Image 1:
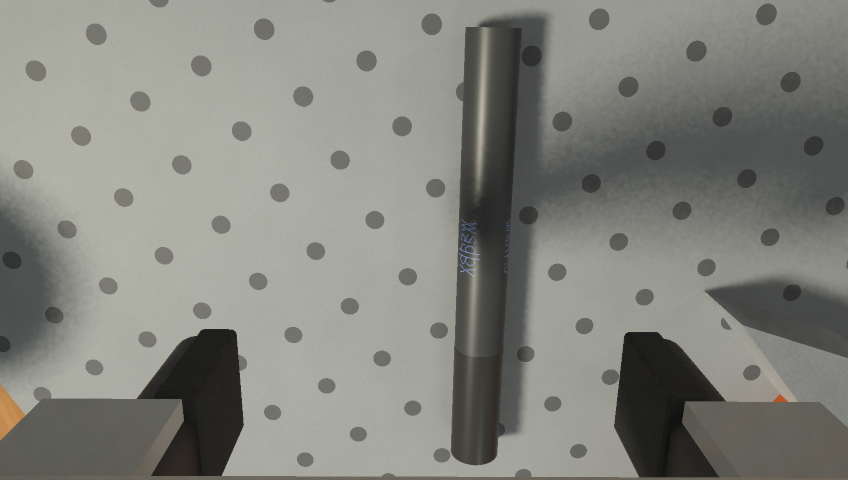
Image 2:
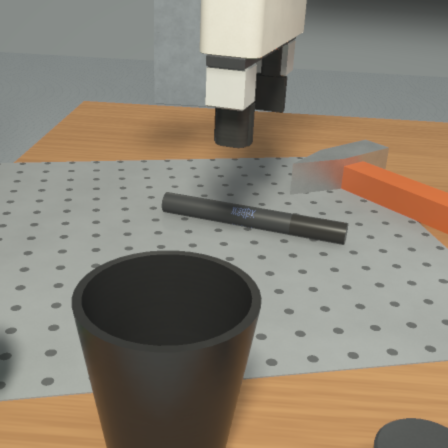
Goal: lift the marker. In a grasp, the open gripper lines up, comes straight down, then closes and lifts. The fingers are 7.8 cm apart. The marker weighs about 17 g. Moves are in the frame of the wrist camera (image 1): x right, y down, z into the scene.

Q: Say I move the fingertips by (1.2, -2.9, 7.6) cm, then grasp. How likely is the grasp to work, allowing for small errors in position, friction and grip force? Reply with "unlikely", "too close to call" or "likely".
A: likely

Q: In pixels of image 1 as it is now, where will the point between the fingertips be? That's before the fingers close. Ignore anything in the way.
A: (464, 238)

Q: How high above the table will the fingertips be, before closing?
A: 0.2 cm

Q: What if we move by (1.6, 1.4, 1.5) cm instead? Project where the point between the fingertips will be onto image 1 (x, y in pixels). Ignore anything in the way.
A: (498, 428)

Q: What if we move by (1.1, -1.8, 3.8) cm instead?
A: (470, 283)
